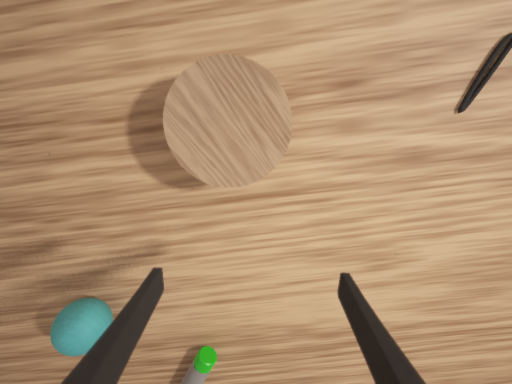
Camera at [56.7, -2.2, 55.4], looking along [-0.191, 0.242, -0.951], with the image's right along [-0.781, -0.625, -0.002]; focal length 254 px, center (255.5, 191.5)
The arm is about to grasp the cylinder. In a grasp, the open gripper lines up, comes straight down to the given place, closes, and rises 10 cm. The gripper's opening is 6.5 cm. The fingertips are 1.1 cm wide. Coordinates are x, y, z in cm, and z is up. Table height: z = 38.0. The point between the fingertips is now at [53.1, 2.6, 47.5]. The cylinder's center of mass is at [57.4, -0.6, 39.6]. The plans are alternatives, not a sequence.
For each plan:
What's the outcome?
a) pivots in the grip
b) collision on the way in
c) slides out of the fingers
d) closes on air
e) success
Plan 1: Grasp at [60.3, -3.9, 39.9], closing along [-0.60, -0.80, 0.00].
d
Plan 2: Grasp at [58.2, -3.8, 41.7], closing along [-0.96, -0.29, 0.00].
d
